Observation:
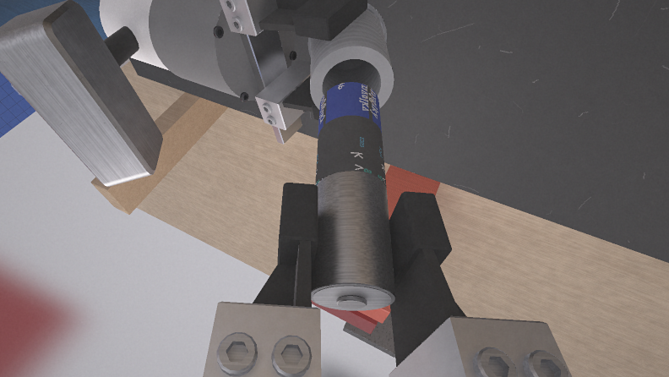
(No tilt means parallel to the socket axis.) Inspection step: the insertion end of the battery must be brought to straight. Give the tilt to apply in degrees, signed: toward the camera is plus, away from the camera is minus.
-4°
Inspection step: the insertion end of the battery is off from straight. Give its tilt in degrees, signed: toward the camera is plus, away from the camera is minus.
4°
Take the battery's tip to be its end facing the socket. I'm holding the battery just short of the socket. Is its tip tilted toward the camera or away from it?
Toward the camera.
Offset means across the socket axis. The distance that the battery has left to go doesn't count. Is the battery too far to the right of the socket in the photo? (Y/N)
N
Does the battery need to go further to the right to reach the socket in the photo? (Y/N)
Y
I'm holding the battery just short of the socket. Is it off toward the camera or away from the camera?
It's off toward the camera.
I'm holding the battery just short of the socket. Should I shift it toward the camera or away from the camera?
I should shift it away from the camera.
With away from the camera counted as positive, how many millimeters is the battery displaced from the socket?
-3 mm
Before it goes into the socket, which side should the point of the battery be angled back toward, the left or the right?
It should be angled back toward the left.
